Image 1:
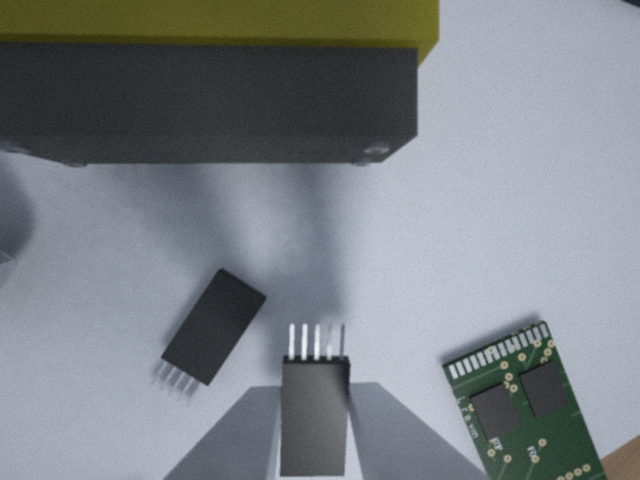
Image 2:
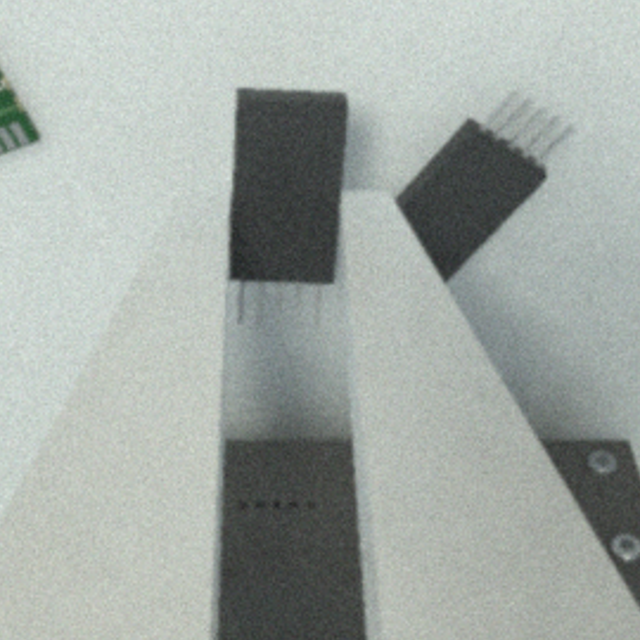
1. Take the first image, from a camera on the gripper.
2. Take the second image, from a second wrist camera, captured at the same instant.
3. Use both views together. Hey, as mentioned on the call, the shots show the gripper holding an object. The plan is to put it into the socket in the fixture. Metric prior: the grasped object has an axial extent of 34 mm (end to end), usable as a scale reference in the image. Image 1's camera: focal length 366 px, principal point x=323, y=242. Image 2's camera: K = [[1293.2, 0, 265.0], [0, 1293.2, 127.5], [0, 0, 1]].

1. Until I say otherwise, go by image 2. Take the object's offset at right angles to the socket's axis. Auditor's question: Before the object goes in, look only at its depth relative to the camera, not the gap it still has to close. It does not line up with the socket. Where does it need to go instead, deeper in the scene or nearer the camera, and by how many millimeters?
Nearer the camera, 0.9 mm
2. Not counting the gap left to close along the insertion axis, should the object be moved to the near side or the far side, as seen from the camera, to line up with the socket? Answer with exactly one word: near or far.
near
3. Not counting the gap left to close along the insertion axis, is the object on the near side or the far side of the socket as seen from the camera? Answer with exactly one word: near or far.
far
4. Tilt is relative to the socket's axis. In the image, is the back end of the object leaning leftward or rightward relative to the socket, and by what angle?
Rightward, 3°
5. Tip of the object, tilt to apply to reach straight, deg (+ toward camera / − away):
-7°
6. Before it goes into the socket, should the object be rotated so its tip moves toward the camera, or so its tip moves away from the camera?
It should be rotated so its tip moves away from the camera.
